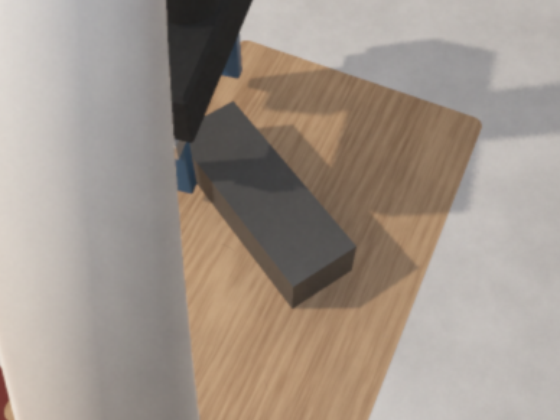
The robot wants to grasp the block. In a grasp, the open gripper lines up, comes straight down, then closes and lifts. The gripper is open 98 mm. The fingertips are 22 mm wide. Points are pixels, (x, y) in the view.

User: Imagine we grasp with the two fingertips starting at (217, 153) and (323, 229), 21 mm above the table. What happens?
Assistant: A finger hits the block on the way in.
